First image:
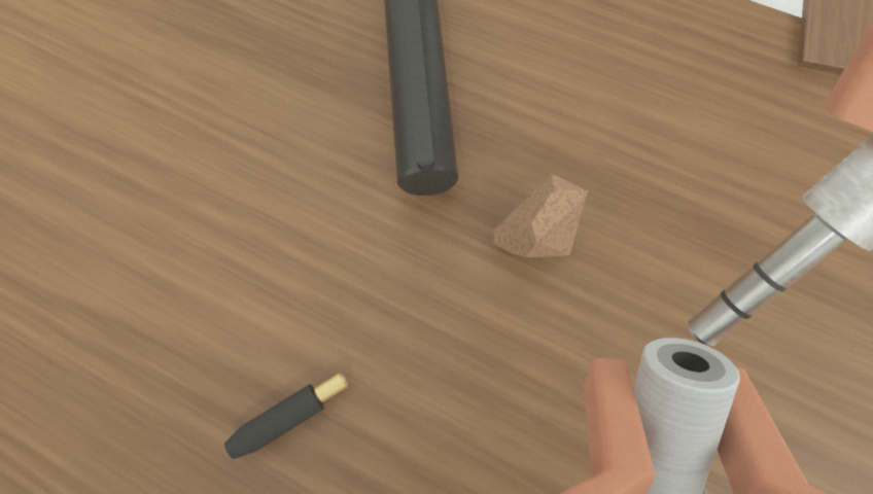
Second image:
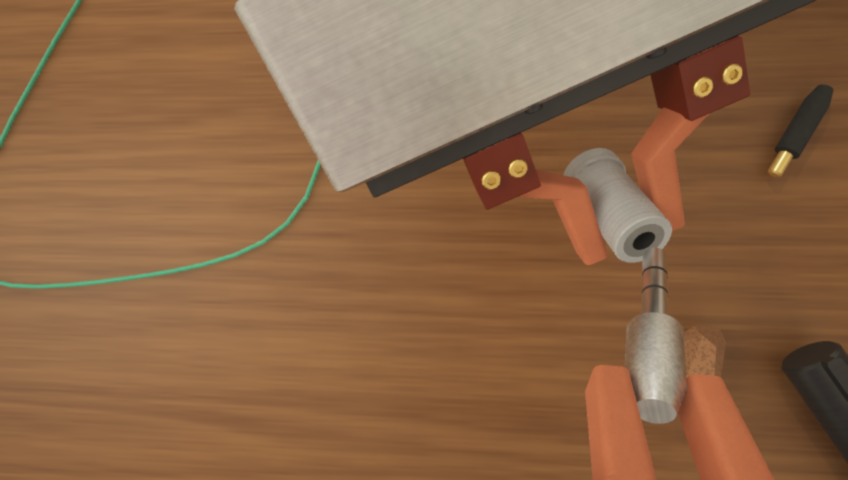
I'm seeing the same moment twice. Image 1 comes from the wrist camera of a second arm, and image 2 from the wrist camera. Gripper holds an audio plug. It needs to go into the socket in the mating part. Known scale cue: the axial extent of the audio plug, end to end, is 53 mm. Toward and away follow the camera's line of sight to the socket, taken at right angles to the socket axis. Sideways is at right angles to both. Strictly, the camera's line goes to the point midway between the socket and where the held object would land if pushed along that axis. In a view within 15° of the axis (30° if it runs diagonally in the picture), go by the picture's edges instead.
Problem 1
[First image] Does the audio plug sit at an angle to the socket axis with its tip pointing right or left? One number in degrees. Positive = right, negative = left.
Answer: -29
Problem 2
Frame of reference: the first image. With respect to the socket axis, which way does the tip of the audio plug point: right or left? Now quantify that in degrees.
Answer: left, 29°
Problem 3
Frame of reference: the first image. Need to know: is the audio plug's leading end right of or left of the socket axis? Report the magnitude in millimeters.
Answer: 0.0 mm
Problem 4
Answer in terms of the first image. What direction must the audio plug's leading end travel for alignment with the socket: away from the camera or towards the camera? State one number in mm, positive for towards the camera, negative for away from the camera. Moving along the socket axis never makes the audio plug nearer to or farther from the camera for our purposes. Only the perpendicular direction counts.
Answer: -0.1
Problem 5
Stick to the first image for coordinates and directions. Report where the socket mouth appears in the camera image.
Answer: [690, 361]
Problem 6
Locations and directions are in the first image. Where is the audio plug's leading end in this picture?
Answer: [698, 335]
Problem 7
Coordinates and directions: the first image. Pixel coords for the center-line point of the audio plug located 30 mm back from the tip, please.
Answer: [835, 222]
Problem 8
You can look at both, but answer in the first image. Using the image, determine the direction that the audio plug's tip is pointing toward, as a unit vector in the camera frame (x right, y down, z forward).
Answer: [-0.49, 0.70, 0.53]
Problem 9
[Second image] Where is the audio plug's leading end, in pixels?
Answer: [654, 254]
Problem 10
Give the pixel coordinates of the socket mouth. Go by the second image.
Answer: [643, 240]
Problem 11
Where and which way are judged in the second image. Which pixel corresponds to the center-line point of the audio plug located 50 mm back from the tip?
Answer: [654, 399]
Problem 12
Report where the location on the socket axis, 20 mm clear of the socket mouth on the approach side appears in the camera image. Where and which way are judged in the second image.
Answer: [681, 288]
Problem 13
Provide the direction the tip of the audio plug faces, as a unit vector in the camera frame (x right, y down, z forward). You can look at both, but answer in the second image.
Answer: [0.32, -0.60, 0.73]
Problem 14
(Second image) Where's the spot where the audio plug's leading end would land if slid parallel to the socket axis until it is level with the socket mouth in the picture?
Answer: [643, 240]
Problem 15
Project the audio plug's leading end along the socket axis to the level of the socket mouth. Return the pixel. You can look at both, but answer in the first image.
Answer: [690, 362]
